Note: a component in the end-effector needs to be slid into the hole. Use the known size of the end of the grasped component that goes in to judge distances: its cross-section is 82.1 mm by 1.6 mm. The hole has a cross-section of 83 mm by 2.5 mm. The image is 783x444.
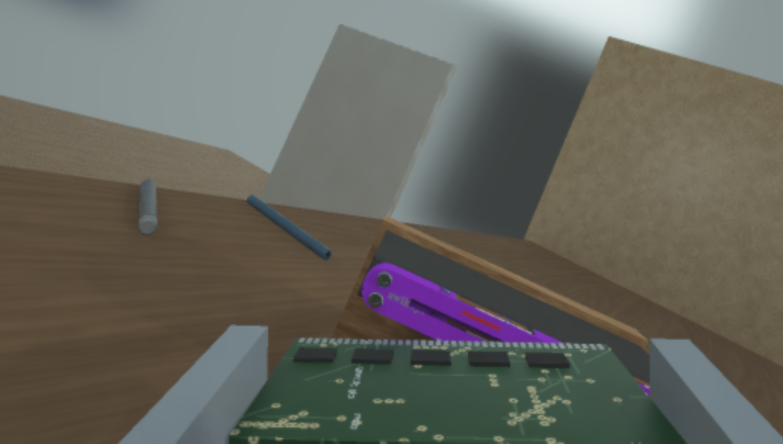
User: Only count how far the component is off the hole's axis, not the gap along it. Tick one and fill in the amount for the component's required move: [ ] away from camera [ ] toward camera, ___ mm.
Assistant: Away from camera, 19 mm

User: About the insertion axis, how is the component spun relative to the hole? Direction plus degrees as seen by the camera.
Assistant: CCW 23°

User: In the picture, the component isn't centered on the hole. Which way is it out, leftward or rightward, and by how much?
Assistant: Leftward, 22 mm

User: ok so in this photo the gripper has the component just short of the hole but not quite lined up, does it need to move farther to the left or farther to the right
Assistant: farther to the right
